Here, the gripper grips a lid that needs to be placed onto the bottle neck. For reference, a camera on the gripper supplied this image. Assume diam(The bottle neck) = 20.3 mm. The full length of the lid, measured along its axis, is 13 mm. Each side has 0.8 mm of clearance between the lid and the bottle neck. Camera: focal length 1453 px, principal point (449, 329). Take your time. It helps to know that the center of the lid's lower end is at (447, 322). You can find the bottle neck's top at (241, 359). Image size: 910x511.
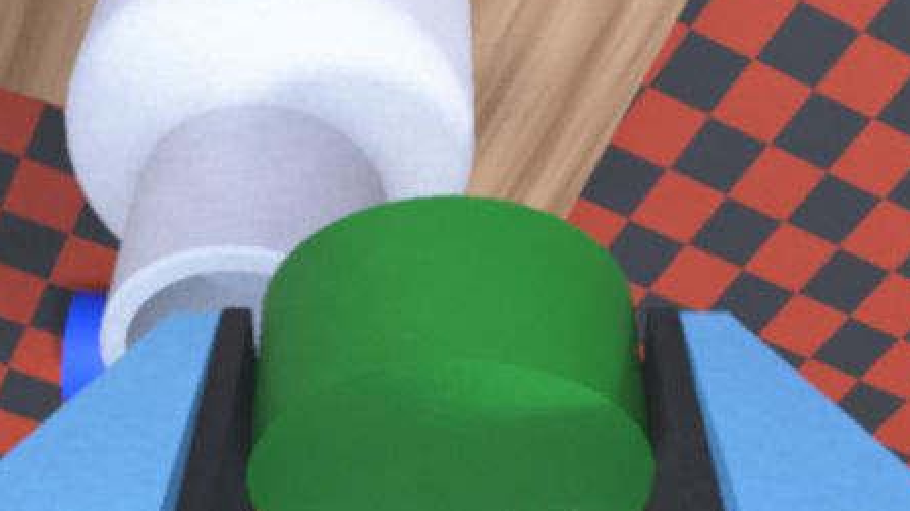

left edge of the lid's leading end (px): (261, 313)
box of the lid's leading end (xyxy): [262, 191, 633, 430]
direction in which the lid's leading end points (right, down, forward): [-0.02, -0.77, 0.63]
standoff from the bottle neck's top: 4.8 mm
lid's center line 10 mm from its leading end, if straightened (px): (449, 432)
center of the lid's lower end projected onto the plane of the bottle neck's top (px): (447, 276)
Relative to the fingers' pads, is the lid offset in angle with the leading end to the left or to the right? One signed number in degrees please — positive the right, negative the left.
-1
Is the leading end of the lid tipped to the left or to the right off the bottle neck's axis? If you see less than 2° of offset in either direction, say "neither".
neither
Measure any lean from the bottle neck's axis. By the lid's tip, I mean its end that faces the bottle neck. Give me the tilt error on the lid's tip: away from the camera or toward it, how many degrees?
Toward the camera, 8°
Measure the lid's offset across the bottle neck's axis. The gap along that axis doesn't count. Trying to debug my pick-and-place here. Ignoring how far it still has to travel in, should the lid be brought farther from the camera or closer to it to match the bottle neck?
Farther
